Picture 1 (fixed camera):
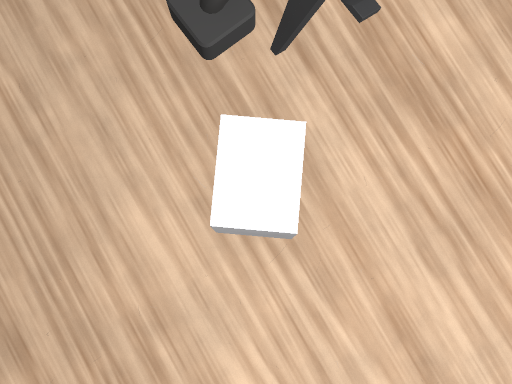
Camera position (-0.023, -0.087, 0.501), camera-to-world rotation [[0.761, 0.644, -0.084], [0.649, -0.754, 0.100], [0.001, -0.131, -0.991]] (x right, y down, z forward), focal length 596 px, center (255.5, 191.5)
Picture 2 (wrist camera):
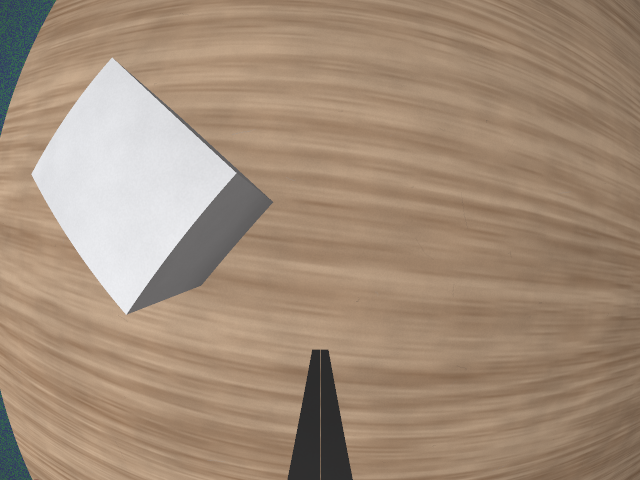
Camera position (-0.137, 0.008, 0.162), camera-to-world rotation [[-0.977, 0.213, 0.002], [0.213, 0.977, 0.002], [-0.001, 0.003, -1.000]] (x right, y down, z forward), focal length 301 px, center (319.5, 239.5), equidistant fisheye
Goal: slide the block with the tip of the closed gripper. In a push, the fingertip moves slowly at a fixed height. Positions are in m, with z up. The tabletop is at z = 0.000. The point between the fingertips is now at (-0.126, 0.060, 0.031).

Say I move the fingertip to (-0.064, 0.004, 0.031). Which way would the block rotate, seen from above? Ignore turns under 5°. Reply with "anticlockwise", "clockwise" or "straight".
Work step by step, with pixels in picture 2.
The push goes from (320, 356) to (168, 263).
In picture 2, it goes mostly left.
The center of mass is at (155, 186). Projected to the push's height, it's at (160, 188).
The push's line passes below the center of mass.
Pushing left, below the center of mass, turns it clockwise.
Answer: clockwise
